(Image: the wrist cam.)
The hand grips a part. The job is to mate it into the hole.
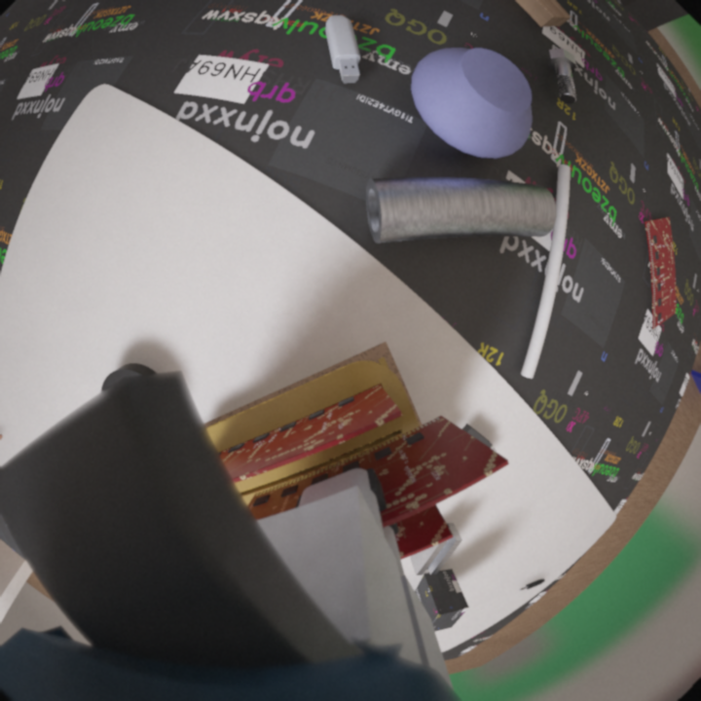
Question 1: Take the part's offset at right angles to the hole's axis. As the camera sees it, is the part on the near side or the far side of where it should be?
the near side
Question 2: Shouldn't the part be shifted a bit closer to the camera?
No
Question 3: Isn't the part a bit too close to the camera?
Yes
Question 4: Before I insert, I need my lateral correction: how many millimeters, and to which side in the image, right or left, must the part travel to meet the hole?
15.8 mm, left
